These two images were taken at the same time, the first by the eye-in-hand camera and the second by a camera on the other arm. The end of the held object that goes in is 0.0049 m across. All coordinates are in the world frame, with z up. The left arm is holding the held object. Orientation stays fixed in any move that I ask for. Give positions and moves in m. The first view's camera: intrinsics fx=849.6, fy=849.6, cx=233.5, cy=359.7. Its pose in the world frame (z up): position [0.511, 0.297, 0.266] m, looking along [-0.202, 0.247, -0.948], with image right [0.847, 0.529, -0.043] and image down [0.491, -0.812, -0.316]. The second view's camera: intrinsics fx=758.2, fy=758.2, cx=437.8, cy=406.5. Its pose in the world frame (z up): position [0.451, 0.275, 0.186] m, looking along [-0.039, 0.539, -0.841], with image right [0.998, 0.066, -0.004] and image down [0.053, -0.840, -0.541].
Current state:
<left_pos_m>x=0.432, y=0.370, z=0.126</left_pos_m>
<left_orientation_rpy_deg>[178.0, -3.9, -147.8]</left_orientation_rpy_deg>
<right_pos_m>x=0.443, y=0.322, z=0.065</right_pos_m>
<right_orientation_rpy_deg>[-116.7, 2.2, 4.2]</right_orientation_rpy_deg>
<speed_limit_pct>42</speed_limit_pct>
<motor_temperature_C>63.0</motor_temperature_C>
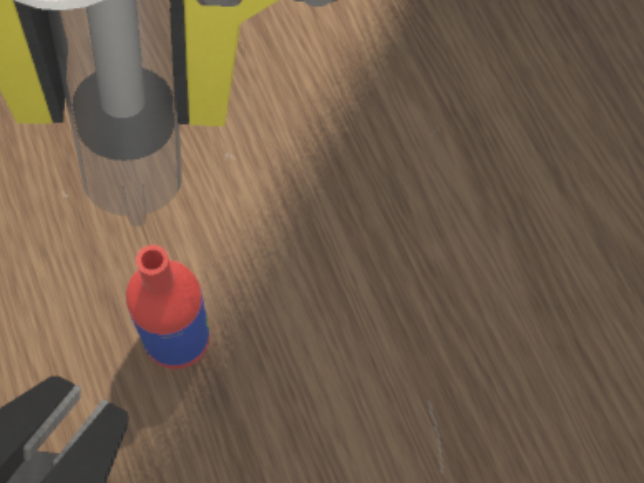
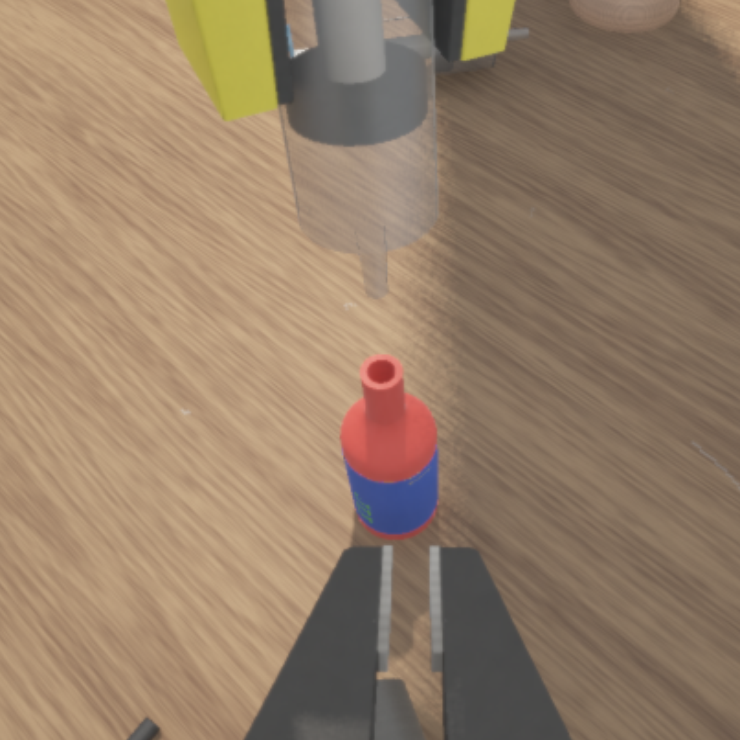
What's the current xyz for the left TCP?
x=0.432, y=0.370, z=0.126
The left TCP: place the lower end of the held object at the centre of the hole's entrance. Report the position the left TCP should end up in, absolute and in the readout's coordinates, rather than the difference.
x=0.431, y=0.372, z=0.100
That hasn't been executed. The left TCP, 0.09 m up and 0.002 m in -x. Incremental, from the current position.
x=-0.002, y=0.000, z=0.090
